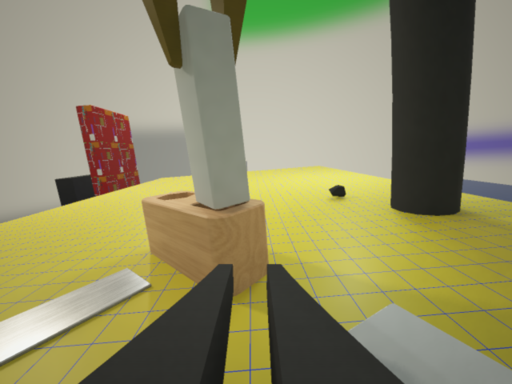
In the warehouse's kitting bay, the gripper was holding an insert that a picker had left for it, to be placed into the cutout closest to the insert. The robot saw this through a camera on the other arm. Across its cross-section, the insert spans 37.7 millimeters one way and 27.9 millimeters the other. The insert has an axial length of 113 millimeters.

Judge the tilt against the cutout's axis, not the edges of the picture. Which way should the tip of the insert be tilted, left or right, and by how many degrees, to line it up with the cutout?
Left, 2 degrees

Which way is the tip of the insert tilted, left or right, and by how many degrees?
Right, 2 degrees

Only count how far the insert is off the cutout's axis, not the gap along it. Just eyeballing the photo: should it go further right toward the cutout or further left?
It should go further left.
